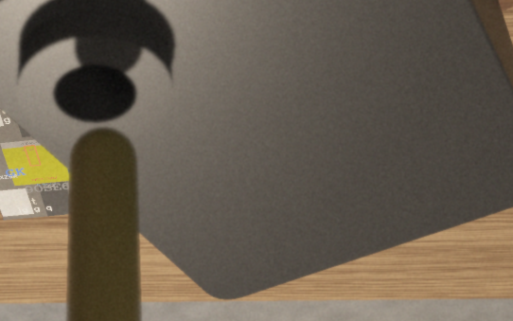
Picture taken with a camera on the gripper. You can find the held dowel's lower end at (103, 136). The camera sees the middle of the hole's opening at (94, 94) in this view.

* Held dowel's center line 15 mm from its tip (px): (103, 231)
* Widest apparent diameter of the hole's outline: 84 px
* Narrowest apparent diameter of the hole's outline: 58 px
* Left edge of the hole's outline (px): (53, 94)
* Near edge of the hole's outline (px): (94, 64)
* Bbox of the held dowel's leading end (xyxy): [88, 125, 118, 145]
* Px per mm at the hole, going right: 7.5
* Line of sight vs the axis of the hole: 47 degrees
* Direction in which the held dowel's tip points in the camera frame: [0.00, -0.84, 0.55]
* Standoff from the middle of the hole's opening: 0.8 cm
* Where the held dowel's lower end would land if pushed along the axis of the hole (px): (103, 92)

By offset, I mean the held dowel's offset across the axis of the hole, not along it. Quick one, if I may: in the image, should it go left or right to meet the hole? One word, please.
left

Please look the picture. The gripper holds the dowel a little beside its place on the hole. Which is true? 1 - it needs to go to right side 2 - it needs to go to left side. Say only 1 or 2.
2

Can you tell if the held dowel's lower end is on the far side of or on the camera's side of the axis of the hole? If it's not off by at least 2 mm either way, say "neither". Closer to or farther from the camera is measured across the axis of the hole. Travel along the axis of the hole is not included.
neither
